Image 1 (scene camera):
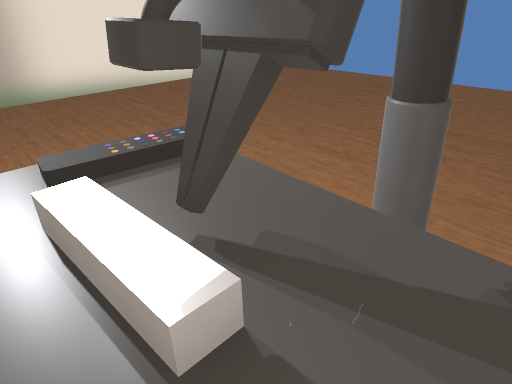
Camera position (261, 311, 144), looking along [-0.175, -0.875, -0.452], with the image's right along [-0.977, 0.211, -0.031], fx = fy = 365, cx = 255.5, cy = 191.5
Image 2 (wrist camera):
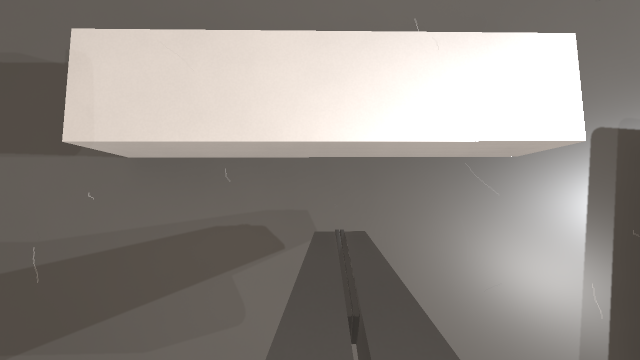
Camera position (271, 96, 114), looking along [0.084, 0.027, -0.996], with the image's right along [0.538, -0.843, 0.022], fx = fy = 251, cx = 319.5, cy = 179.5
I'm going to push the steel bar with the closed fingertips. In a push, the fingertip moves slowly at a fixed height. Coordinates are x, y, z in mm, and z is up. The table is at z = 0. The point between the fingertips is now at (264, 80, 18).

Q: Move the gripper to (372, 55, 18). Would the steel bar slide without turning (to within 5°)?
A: No.
